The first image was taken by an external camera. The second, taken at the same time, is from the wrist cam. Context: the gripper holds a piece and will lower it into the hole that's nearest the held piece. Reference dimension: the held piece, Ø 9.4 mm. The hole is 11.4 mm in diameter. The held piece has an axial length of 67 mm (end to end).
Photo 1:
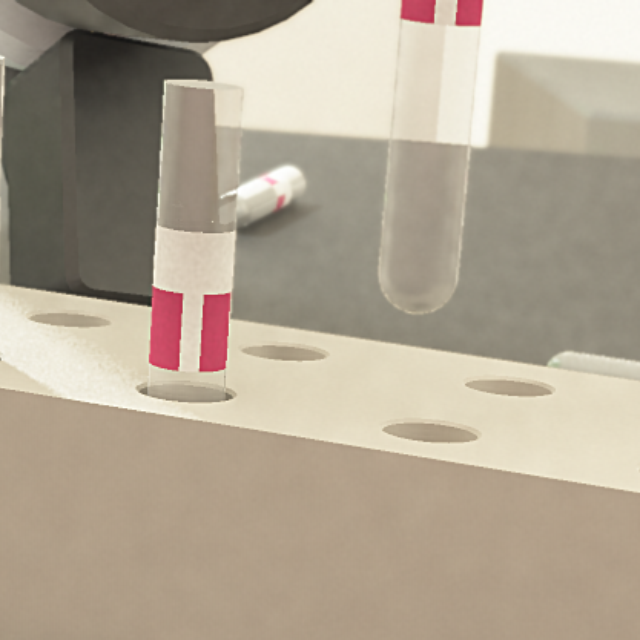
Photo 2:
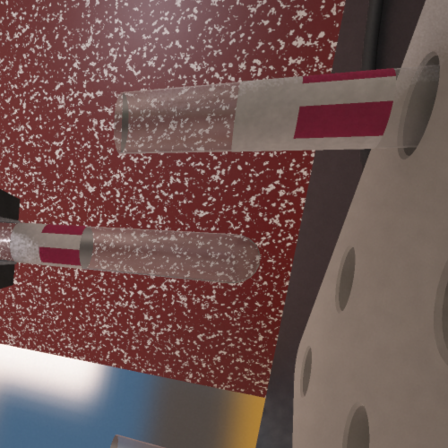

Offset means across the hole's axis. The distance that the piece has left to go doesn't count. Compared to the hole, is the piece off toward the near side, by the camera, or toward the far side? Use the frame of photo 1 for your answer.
Toward the far side, 1.6 mm.
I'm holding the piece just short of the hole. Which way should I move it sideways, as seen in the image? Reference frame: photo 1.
Right.
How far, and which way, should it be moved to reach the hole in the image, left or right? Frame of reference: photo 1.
3.0 mm right
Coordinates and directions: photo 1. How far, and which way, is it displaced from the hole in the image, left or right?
3.0 mm left
